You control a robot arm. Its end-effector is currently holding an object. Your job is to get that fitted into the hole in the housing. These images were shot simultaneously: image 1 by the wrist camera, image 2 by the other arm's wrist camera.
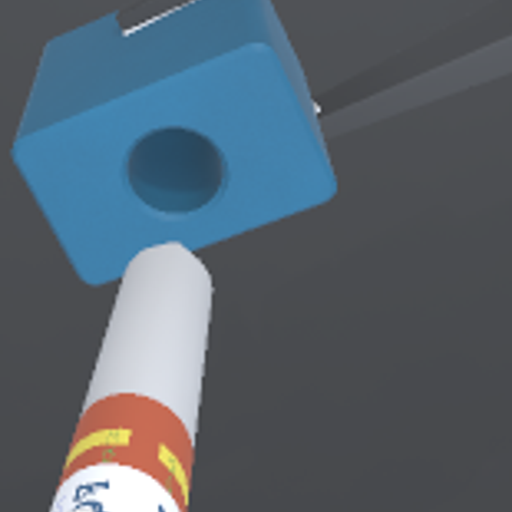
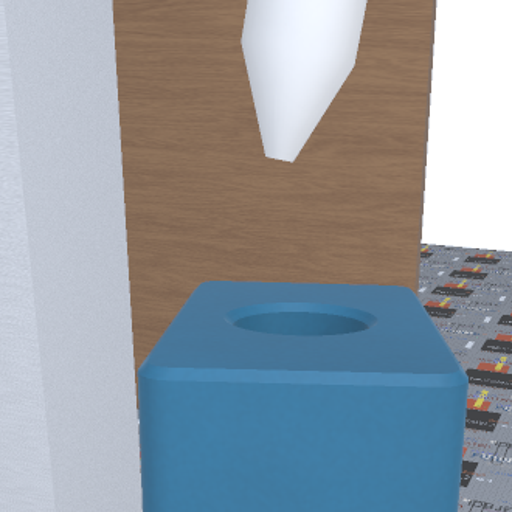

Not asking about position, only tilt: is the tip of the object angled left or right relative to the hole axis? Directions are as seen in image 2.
left

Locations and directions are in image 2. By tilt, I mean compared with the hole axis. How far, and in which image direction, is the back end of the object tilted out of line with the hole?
9° to the right

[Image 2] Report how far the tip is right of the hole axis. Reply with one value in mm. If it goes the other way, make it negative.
-3.3
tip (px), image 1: (174, 251)
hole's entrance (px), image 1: (174, 174)
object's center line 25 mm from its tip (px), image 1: (159, 326)
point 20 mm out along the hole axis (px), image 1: (174, 232)
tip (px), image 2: (279, 159)
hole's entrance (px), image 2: (301, 317)
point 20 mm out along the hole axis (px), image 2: (304, 163)
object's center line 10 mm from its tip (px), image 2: (293, 78)
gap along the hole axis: 20.4 mm
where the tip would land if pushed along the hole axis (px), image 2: (277, 314)
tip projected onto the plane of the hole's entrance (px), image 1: (175, 191)

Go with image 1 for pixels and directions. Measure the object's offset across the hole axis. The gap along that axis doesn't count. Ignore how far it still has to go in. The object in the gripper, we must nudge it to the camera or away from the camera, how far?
To the camera, 3.6 mm.

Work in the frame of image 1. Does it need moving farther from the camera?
No.
